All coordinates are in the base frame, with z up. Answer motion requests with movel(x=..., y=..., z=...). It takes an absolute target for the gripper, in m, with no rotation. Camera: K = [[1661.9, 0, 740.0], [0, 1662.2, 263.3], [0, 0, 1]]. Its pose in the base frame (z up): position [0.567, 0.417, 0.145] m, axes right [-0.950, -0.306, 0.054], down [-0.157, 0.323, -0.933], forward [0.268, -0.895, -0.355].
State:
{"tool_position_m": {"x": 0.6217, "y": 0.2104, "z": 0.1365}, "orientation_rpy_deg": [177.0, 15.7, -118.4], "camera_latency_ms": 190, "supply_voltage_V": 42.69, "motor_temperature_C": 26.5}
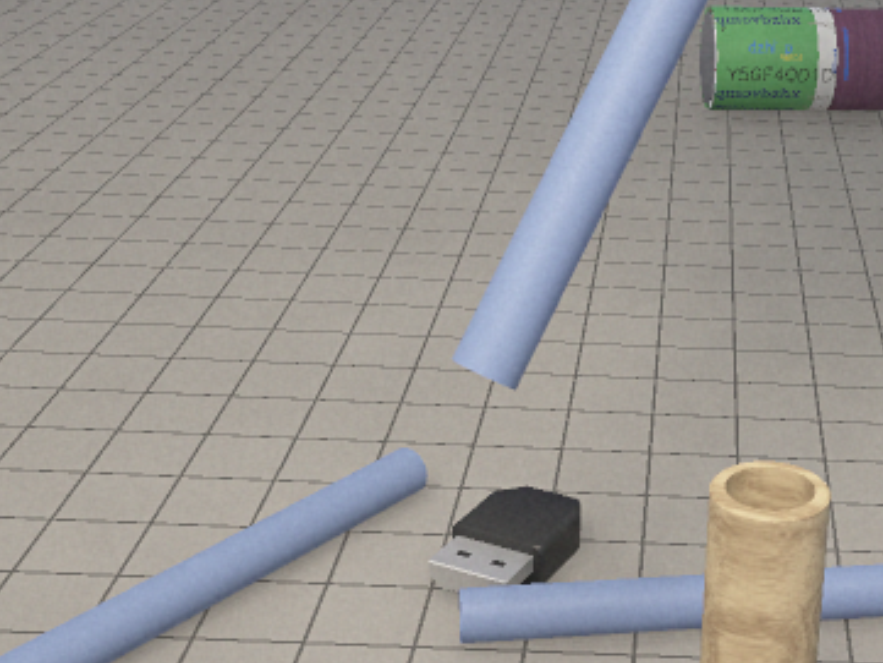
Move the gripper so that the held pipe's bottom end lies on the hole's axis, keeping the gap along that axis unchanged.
movel(x=0.5882, y=0.2038, z=0.1365)
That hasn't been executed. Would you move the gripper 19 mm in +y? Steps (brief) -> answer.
Now at {"x": 0.6217, "y": 0.2104, "z": 0.1365}
Move by {"x": 0.0000, "y": 0.0190, "z": 0.0000}
x: 0.6217 + 0.0000 = 0.6217
y: 0.2104 + 0.0190 = 0.2294
z: 0.1365 + 0.0000 = 0.1365
=> movel(x=0.6217, y=0.2294, z=0.1365)
